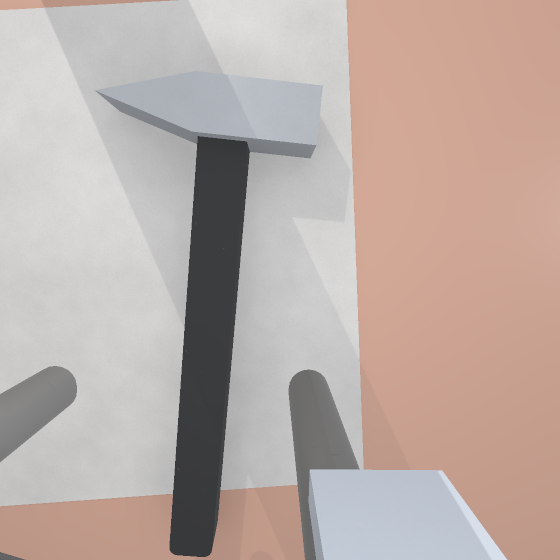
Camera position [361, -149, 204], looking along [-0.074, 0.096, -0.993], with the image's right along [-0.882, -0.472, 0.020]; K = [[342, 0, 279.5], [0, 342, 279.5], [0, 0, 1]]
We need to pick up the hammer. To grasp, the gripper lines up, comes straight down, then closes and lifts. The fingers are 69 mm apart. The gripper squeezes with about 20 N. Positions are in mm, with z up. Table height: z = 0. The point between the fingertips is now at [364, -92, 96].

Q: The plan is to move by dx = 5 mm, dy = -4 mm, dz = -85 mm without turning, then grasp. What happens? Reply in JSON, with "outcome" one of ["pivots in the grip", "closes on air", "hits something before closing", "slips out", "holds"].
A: {"outcome": "pivots in the grip"}

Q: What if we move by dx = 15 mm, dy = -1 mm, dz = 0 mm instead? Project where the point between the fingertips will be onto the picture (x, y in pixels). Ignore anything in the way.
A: [145, 366]

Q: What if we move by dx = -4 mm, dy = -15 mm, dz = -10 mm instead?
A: [219, 345]

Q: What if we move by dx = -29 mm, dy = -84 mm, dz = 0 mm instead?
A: [386, 203]

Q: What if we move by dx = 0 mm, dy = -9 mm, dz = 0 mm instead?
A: [196, 364]
